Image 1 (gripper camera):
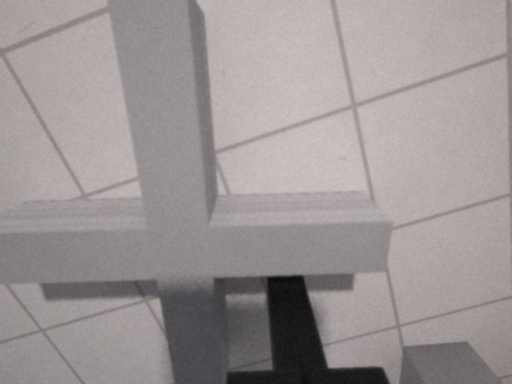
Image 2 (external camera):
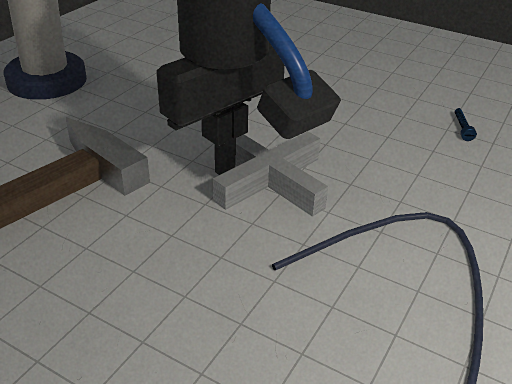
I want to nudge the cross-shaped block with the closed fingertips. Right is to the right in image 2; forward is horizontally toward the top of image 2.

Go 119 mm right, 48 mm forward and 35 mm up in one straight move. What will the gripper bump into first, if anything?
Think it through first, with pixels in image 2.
Path of the gripper's tip: [225, 174] to [351, 117]
Height above the table: 6 mm to 41 mm
After 19 mm, a finger hits the cross-shaped block at [254, 165].
Answer: The cross-shaped block
